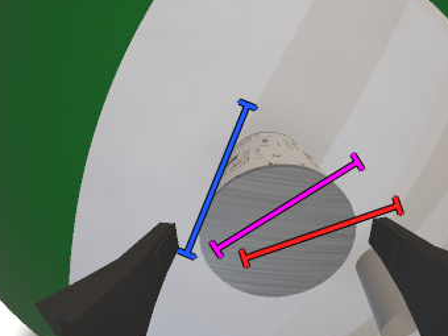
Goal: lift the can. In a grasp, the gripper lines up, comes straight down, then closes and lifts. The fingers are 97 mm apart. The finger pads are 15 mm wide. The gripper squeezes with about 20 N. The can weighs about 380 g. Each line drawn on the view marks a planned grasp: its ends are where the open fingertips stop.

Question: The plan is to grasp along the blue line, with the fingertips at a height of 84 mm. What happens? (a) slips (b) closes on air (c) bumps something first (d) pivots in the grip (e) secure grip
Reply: a
